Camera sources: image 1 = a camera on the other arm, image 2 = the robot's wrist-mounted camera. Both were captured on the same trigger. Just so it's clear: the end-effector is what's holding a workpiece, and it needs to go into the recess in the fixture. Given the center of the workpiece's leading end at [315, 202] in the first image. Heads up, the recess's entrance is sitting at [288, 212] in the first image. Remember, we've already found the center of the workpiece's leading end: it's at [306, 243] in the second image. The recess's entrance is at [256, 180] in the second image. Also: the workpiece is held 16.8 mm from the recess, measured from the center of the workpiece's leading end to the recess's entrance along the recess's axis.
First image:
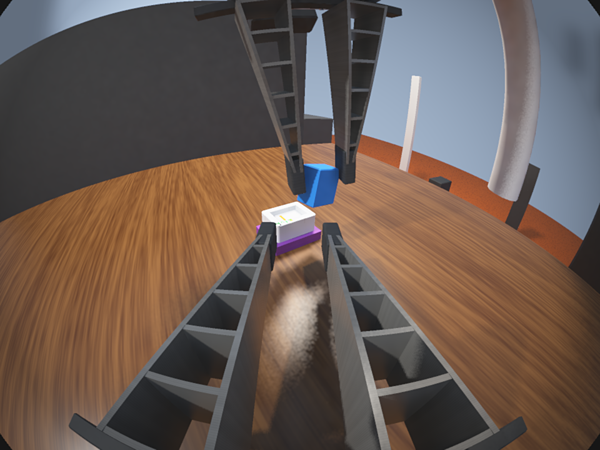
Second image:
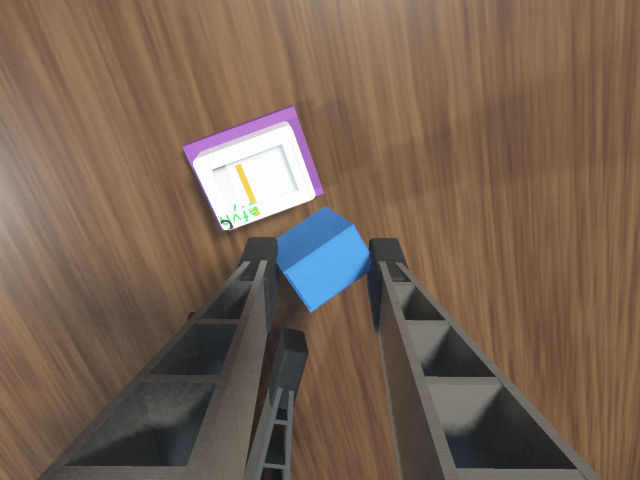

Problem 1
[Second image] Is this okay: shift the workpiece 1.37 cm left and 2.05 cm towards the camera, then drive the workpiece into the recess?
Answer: Not yet. Tilt the workpiece's back end 10 deg left and 3 deg away from the camera, pivoting on its leading end. Roll it 11 deg clockwise, as seen from its back end. Then make that move, and guide it straight in.
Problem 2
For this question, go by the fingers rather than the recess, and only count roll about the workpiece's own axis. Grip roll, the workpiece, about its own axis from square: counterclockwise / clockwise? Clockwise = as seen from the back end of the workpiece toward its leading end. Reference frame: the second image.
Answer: Counterclockwise
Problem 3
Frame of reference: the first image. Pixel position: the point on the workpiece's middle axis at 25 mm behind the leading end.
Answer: [322, 169]
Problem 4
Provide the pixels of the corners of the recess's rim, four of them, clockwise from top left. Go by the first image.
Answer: [269, 212], [295, 204], [307, 213], [279, 221]
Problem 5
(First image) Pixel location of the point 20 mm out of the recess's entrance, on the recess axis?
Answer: [288, 190]
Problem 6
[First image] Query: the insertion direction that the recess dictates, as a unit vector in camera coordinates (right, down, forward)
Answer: [-0.03, 0.85, 0.53]
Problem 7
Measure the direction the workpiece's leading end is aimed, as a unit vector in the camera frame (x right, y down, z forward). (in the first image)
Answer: [-0.17, 0.90, 0.41]
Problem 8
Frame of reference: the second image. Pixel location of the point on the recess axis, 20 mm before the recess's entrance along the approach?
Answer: [256, 195]
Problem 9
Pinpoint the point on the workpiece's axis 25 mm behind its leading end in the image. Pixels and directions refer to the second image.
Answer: [329, 267]
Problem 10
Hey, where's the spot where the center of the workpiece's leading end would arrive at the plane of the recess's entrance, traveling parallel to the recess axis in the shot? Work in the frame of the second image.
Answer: [302, 227]
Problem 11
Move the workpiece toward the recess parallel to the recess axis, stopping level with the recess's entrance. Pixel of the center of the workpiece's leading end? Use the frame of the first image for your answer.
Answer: [314, 221]
